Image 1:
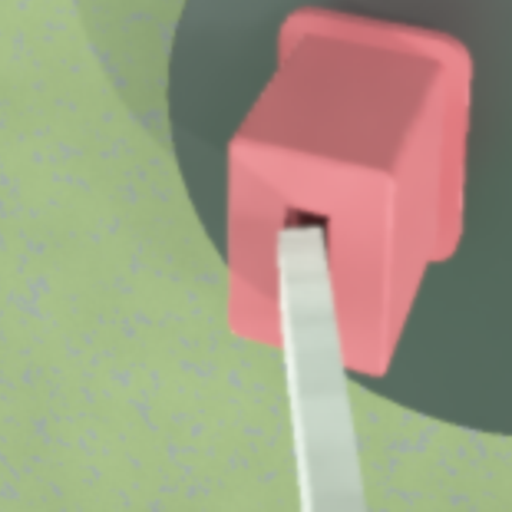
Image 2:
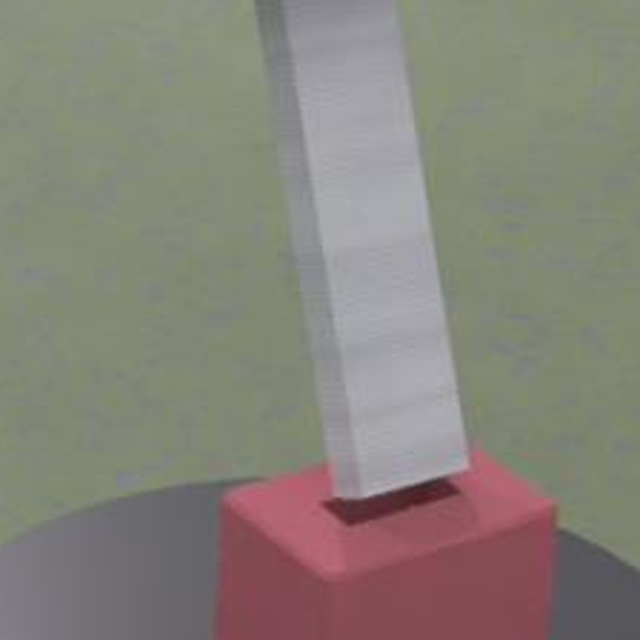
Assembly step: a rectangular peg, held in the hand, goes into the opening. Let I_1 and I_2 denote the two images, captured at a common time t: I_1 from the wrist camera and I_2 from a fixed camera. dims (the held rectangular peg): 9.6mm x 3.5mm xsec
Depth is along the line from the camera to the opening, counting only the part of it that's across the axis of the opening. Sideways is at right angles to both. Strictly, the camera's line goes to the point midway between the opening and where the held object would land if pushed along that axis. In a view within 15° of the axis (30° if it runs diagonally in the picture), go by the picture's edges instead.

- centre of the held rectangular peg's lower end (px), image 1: [301, 276]
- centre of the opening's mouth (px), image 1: [306, 260]
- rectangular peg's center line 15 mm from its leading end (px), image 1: [320, 419]
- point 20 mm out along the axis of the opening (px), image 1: [216, 437]
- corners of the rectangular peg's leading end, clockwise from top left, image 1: [278, 230], [320, 227], [323, 320], [282, 323]
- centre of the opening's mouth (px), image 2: [391, 498]
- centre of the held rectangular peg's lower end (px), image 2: [402, 482]
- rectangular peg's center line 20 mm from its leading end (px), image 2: [358, 209]
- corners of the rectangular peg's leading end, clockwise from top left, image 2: [334, 497], [440, 467], [469, 468], [363, 498]
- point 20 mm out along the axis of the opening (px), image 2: [411, 246]
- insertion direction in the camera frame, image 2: [-0.11, 0.94, 0.33]
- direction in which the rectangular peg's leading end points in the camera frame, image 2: [0.16, 0.99, 0.01]
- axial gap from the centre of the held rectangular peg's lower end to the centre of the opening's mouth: 0.10 cm
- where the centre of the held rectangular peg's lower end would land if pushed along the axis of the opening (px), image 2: [401, 495]
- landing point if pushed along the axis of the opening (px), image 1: [305, 268]

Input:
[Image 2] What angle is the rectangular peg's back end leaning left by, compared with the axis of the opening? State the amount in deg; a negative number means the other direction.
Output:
13.6

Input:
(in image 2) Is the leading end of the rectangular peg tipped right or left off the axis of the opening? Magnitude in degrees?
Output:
right, 13.6°

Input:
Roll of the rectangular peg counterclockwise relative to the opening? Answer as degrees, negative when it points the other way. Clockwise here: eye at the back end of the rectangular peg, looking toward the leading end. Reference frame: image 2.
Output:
2.4

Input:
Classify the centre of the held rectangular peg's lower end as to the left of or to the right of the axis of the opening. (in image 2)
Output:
right

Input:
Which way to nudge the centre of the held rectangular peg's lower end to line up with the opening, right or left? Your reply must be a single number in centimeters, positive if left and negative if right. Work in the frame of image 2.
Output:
0.07

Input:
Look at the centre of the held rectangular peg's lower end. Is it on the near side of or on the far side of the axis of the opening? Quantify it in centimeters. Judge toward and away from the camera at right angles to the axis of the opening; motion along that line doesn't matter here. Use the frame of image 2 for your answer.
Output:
far side, 0.05 cm

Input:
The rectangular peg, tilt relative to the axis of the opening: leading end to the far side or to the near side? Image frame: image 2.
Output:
near side

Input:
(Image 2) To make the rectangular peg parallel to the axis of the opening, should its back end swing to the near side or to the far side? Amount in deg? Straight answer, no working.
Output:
near side, 20.4°

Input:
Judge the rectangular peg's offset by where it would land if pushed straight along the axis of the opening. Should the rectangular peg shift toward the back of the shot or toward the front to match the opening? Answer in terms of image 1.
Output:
Toward the front

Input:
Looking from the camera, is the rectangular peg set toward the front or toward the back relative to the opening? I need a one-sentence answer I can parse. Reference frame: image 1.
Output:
It is set toward the back.
